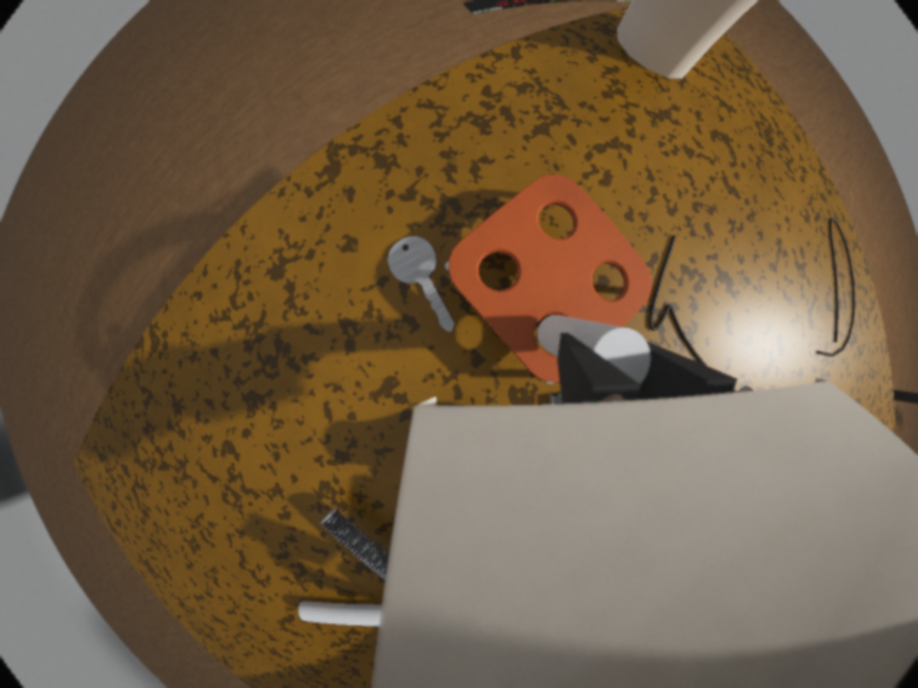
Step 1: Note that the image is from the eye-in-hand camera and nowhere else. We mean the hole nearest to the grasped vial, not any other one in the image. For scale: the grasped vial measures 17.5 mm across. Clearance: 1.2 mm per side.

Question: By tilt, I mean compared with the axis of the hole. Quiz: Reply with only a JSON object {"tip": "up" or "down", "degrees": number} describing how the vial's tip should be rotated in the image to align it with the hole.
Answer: {"tip": "down", "degrees": 6}

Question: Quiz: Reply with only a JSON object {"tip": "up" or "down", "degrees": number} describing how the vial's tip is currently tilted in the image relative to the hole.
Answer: {"tip": "up", "degrees": 6}

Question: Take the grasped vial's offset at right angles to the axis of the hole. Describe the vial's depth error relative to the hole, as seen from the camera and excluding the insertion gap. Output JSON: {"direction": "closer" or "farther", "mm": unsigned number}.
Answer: {"direction": "closer", "mm": 1.7}
